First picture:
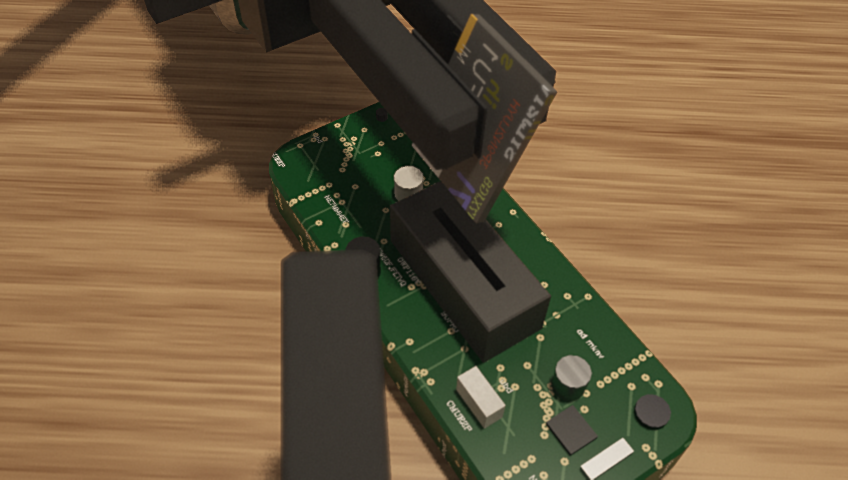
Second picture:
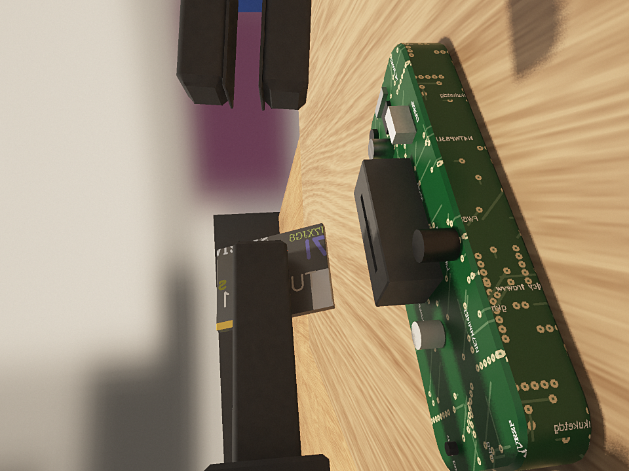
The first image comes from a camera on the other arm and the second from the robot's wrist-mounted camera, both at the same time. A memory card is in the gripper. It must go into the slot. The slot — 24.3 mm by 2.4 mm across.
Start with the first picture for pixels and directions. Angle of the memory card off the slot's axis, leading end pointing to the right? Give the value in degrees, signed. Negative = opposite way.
-19
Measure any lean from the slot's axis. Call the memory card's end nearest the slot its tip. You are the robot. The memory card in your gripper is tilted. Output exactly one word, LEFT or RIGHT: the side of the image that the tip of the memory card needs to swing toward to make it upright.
RIGHT
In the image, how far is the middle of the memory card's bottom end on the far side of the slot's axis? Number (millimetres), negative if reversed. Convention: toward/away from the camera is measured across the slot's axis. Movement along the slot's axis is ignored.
+7.1
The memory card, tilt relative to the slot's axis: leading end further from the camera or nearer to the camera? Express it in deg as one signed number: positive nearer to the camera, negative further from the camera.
+14
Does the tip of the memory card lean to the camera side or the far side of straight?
It leans to the camera side, by 14°.
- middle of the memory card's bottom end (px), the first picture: [446, 183]
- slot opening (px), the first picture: [467, 247]
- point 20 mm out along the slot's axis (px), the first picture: [473, 187]
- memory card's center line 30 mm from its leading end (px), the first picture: [508, 60]
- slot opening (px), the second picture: [368, 231]
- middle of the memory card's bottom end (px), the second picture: [328, 263]
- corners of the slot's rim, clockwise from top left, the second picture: [361, 192], [377, 269], [375, 273], [360, 197]
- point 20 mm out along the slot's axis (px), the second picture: [295, 235]
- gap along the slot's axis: 12.2 mm
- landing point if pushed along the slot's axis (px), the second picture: [374, 260]
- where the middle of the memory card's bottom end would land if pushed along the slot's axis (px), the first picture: [444, 219]
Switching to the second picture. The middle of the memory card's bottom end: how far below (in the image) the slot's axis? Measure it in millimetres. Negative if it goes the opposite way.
+7.9
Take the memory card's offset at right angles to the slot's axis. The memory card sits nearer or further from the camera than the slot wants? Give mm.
Nearer, 4.3 mm.
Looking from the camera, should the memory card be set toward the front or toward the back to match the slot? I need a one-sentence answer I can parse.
It should be set toward the back.
